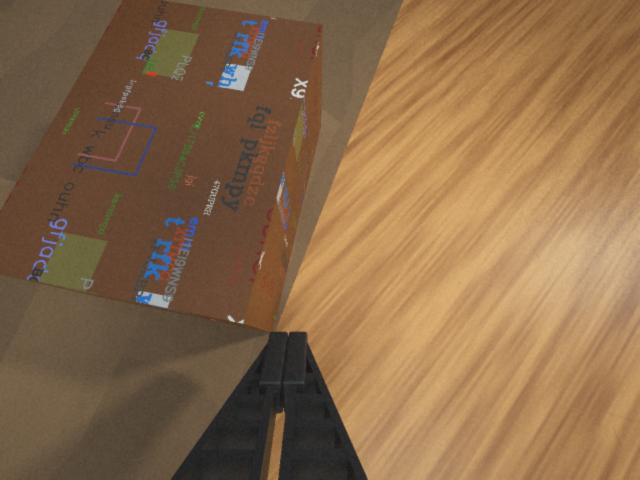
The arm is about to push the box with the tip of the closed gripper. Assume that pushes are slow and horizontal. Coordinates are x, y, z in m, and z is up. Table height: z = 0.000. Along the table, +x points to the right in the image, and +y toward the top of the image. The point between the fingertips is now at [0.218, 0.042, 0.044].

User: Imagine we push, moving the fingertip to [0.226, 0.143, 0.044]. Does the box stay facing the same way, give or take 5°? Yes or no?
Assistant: Yes

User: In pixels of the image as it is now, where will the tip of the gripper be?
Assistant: [313, 116]

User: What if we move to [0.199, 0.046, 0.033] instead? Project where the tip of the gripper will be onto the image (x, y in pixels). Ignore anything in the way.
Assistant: [243, 333]

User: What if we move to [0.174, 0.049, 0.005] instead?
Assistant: [204, 329]

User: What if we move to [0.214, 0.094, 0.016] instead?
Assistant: [288, 235]
